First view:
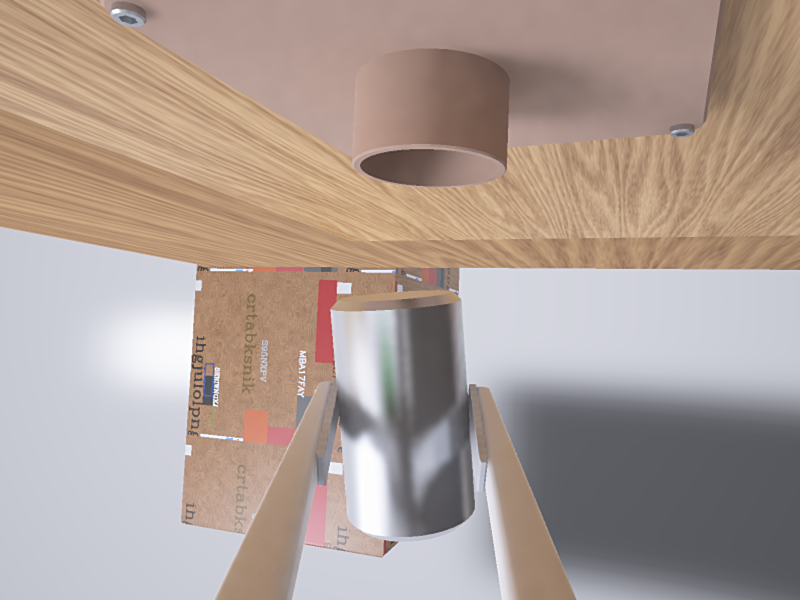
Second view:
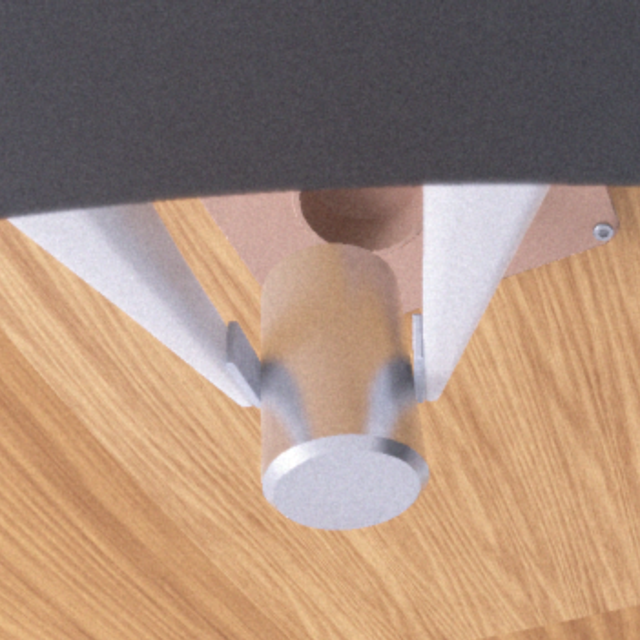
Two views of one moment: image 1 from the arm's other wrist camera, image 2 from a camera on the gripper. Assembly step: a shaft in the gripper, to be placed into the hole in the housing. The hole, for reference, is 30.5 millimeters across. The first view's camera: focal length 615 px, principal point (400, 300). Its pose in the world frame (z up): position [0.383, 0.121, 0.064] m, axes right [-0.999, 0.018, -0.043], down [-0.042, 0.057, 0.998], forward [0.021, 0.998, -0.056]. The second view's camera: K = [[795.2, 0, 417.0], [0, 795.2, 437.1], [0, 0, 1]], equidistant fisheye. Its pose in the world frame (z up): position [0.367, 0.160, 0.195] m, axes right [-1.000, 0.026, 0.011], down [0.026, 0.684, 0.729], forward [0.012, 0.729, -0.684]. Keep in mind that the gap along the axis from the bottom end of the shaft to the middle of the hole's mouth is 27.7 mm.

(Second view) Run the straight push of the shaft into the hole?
Not yet. Swing the shaft's tail end 8° to the left and 6° toward the viewer, pivoting on its tip. Move the shaft 5.1 mm to the right and 7.7 mm toward the viewer. Then slide it straight in.
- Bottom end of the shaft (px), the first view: (395, 295)
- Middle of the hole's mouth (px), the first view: (428, 169)
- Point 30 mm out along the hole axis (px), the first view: (423, 305)
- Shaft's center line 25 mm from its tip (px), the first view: (403, 402)
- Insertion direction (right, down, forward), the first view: [0.04, -1.00, 0.06]
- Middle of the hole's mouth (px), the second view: (362, 199)
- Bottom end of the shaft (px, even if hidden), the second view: (329, 290)
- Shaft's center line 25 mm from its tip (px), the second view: (336, 377)
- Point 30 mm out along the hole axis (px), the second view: (355, 270)
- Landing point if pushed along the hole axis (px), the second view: (338, 224)
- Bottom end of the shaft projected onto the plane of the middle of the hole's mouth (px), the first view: (400, 176)

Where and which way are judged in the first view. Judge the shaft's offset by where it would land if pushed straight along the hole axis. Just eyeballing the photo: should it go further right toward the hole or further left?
It should go further right.

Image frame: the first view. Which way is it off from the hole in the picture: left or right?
Left
